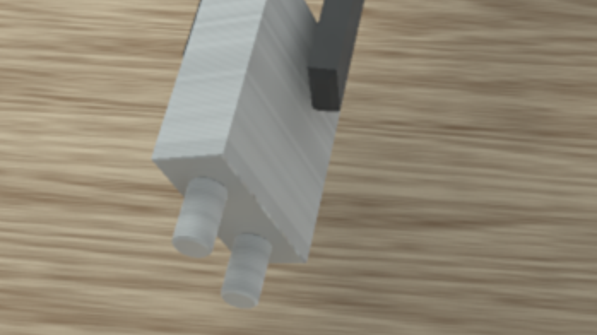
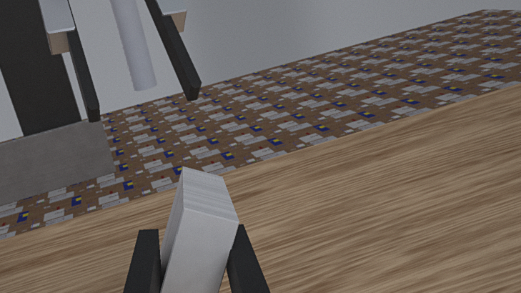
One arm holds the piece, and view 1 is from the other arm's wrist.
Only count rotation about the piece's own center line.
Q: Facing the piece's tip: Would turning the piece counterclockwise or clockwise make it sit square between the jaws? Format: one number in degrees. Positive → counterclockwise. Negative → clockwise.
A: -18
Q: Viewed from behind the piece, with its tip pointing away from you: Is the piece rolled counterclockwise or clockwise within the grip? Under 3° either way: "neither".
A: Clockwise
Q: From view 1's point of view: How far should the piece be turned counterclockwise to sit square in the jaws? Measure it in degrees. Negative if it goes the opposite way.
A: -18
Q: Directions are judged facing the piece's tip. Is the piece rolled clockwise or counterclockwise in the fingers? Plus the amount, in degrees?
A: Counterclockwise, 18°
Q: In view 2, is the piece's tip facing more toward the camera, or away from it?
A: Away
